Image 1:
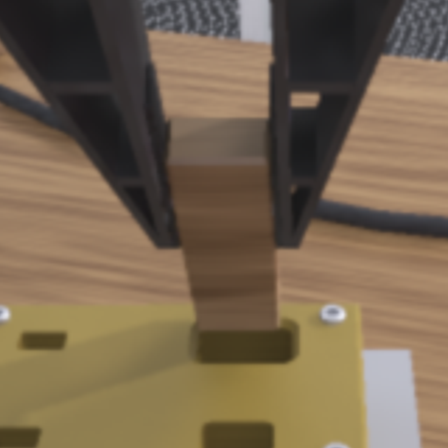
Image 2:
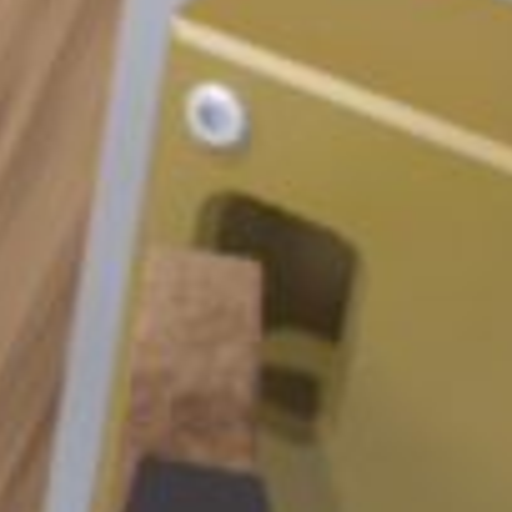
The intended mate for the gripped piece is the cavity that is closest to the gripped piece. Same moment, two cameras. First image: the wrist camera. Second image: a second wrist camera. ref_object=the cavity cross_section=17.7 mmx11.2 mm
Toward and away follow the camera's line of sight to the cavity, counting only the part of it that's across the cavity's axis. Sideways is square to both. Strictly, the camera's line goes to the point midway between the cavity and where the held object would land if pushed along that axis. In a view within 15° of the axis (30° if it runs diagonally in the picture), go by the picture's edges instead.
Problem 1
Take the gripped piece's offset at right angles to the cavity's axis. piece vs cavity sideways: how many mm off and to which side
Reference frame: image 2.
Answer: 4.4 mm, left
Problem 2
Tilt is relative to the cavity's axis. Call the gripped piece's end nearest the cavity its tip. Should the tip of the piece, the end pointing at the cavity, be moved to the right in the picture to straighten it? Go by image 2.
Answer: Yes
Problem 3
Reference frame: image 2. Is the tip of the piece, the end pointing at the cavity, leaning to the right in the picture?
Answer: No
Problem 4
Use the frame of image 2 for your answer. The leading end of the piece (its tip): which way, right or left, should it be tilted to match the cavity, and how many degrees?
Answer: Right, 20°
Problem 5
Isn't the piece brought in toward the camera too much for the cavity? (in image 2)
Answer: No
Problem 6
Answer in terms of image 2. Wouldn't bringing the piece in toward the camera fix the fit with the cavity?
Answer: Yes
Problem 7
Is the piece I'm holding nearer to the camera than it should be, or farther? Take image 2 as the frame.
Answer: It's farther than it should be.
